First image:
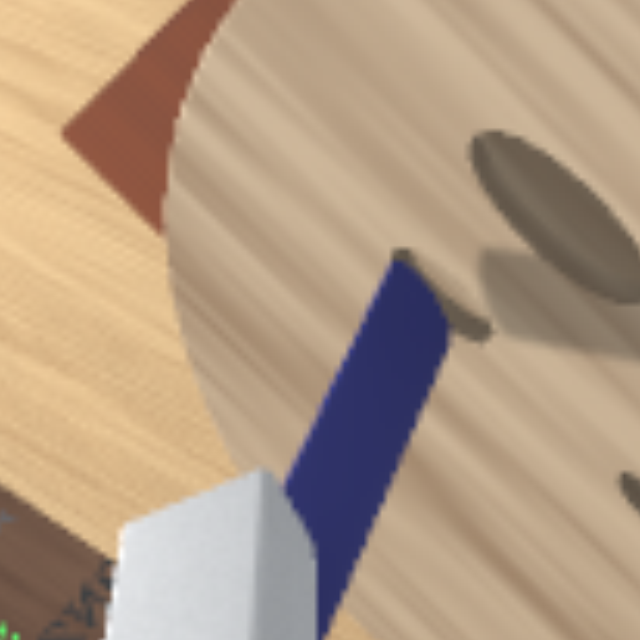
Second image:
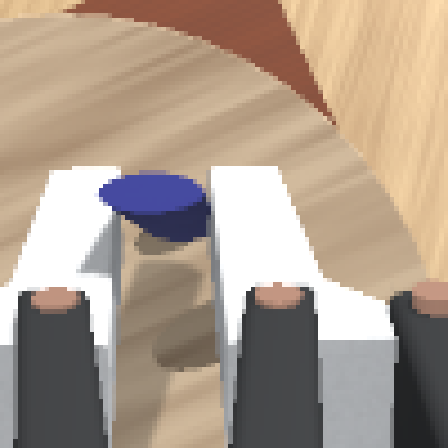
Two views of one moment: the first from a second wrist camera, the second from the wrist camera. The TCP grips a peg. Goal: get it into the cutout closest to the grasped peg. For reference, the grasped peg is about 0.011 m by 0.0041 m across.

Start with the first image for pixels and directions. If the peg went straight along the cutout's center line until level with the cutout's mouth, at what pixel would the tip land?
[432, 283]

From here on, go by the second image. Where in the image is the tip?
[182, 228]

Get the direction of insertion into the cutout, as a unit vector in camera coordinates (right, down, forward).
[-0.02, 0.10, 0.99]

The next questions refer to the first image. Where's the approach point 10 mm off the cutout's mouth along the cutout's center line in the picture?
[403, 363]

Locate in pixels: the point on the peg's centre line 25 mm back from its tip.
[328, 508]

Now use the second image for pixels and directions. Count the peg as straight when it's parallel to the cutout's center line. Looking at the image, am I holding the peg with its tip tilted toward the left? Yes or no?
No

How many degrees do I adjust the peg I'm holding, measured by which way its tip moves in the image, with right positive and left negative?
-4.3°

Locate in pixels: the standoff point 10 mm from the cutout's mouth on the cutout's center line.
[174, 227]

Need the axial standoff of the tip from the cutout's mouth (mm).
3.3 mm

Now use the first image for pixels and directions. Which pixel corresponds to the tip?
[420, 304]

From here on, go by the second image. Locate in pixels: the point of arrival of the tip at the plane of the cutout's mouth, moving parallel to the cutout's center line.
[181, 230]

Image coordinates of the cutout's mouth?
[172, 232]

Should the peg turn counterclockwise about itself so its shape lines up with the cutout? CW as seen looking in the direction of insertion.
Yes

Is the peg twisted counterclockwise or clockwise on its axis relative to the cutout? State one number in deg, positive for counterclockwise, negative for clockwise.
-23.0

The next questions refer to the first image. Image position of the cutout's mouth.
[442, 295]

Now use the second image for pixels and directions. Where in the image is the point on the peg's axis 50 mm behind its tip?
[163, 207]

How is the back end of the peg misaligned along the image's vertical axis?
Tilted down

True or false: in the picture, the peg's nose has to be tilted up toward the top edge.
False

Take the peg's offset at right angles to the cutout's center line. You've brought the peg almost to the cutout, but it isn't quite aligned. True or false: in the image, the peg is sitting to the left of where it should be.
False

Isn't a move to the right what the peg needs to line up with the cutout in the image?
No
